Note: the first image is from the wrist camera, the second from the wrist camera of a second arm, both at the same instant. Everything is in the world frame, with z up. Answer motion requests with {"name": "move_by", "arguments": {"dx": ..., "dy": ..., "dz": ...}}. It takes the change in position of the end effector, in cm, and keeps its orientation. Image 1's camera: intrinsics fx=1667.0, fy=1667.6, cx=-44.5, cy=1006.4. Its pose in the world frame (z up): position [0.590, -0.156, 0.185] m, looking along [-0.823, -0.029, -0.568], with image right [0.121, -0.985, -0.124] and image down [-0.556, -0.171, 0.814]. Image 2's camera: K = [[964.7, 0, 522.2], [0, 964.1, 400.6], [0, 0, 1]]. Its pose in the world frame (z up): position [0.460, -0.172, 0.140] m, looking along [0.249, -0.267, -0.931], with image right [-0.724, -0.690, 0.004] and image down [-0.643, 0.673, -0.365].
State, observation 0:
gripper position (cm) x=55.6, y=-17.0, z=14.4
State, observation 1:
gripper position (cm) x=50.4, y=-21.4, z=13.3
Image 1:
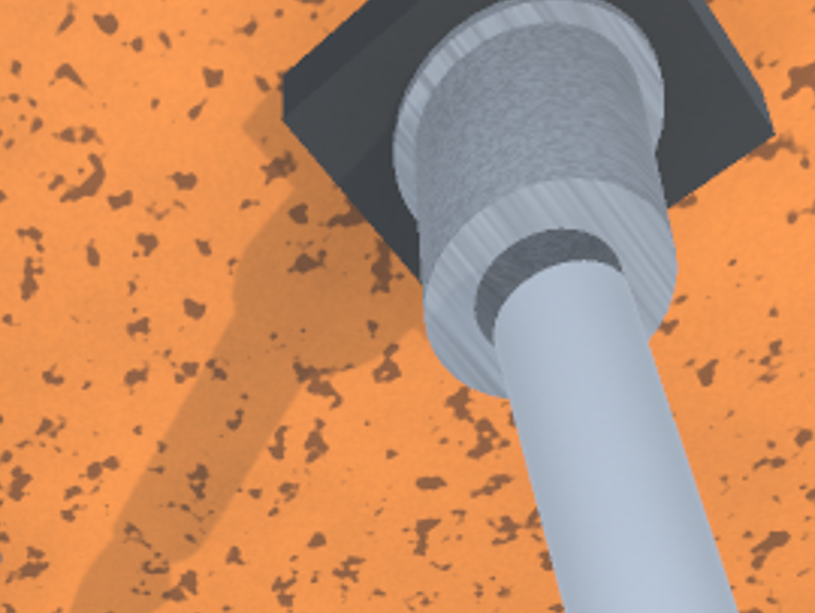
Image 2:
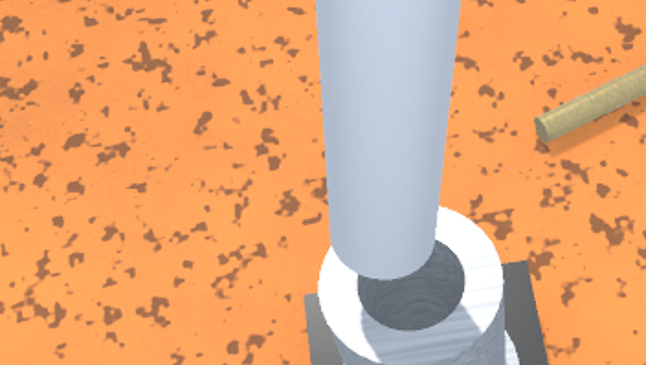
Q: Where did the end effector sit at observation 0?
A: x=55.6, y=-17.0, z=14.4
